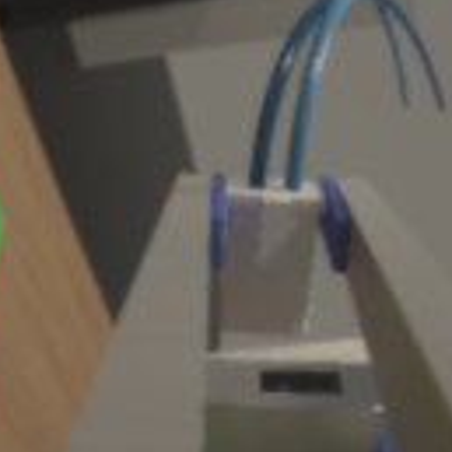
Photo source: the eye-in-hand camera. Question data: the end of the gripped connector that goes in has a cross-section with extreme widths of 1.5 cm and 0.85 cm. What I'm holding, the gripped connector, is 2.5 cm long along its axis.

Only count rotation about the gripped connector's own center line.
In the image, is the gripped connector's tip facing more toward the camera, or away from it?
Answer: away
